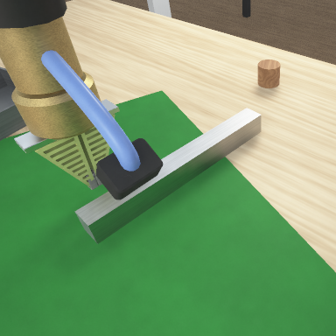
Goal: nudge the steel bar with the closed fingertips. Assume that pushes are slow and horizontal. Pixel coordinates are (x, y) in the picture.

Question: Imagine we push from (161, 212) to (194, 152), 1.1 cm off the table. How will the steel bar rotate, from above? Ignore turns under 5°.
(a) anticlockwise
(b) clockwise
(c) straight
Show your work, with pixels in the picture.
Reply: In the picture, it goes mostly up.
The center of mass is at (184, 164).
The push's line passes through the center of mass.
Pushing up, through the center of mass, slides it with almost no turn.
Answer: c
